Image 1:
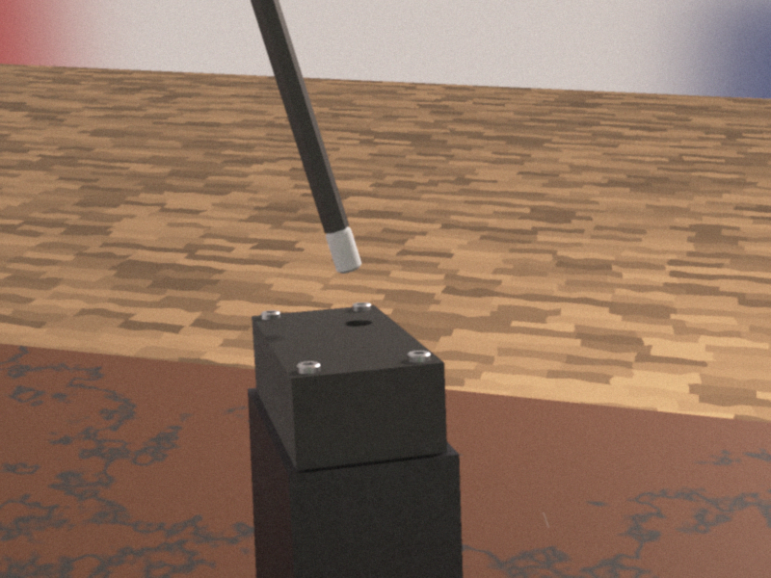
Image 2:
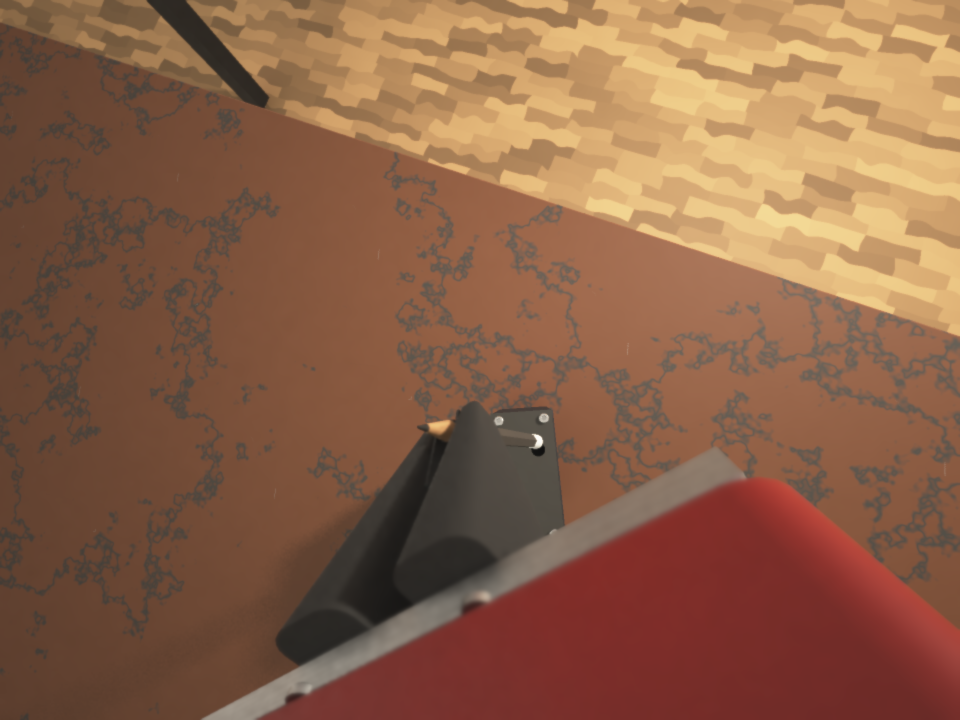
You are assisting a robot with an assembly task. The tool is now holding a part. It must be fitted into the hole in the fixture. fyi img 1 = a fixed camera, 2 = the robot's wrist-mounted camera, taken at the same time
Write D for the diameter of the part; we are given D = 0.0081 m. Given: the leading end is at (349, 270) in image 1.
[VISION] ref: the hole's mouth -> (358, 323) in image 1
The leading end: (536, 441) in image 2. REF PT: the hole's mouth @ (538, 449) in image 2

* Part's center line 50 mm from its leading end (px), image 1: (300, 114)
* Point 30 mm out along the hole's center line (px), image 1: (353, 227)
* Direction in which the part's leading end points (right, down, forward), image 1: [0.29, 0.93, 0.25]
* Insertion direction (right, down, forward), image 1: [0.04, 0.98, 0.19]
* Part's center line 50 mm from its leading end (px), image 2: (510, 438)
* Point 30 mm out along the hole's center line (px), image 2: (538, 447)
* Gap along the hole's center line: 16.2 mm
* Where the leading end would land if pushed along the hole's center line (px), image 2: (536, 443)
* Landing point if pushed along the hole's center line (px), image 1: (352, 320)
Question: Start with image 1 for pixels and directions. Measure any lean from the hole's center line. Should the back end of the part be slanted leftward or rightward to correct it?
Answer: It should be slanted rightward.
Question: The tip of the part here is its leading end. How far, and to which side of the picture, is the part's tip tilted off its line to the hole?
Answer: 14.4° to the right
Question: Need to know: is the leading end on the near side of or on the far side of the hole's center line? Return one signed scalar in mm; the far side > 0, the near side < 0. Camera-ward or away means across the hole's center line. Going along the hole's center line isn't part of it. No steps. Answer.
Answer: 3.8
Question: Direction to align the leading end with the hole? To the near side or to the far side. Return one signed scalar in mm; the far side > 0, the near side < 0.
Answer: -3.8
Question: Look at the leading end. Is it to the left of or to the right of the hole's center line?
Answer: Left
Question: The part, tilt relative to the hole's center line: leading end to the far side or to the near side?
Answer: Far side
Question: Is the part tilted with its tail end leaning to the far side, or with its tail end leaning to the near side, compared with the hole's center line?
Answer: Near side
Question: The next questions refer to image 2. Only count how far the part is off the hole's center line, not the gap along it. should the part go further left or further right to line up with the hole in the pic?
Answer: further right
